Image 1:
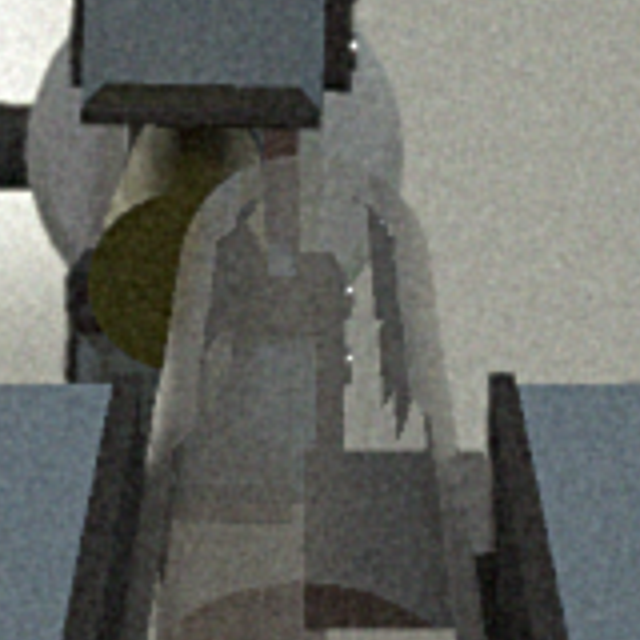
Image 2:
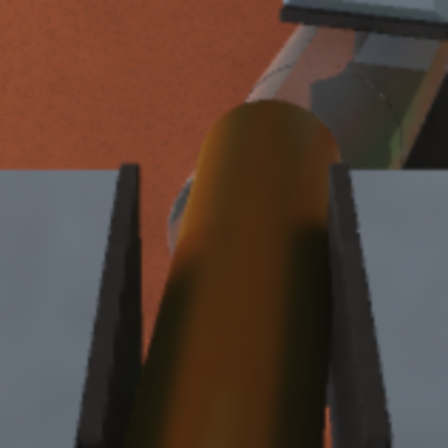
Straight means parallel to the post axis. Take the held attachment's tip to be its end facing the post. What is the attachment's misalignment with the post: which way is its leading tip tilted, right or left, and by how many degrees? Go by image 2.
Left, 11 degrees

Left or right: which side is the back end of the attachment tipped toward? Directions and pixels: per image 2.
Right

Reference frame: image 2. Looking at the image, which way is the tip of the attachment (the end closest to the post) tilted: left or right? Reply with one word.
left

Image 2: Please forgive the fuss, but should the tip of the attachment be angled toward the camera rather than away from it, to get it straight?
Yes

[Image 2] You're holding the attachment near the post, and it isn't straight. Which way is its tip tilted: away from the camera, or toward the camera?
away

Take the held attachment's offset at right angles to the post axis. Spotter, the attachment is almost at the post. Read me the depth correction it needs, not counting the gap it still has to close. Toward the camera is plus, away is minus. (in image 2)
+9 mm
